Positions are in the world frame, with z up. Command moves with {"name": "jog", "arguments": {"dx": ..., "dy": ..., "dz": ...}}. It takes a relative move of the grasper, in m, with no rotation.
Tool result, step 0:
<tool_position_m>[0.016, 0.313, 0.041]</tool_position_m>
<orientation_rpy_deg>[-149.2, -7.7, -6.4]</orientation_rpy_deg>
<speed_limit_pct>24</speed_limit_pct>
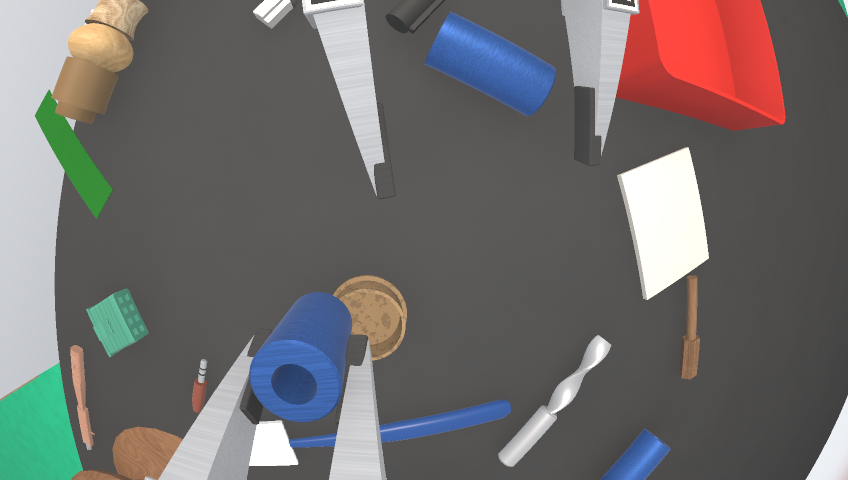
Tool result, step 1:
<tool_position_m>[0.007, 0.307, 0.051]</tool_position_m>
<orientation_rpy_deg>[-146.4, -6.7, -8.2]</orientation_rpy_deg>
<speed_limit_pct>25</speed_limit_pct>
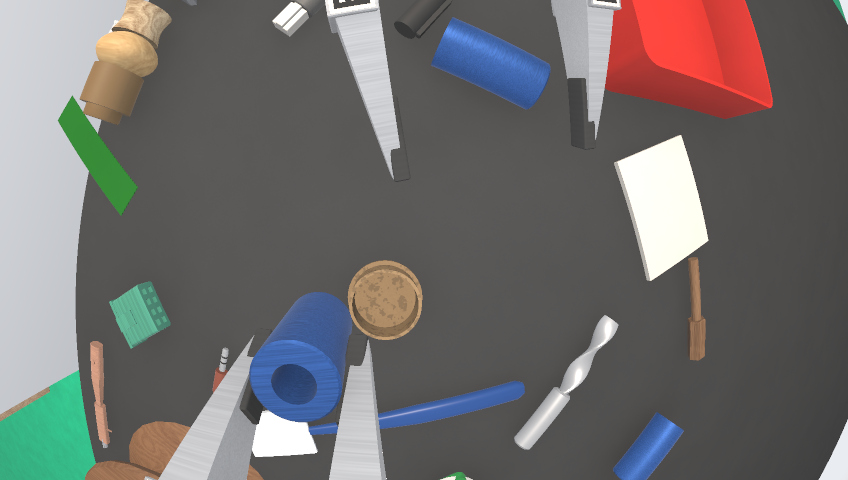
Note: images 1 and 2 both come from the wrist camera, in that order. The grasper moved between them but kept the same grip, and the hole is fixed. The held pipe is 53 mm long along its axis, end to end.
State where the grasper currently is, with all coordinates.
[0.007, 0.307, 0.051]
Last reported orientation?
[-146.4, -6.7, -8.2]
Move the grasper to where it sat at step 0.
{"name": "jog", "arguments": {"dx": 0.009, "dy": 0.006, "dz": -0.010}}
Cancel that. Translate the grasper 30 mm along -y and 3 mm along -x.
{"name": "jog", "arguments": {"dx": -0.003, "dy": -0.030, "dz": 0.000}}
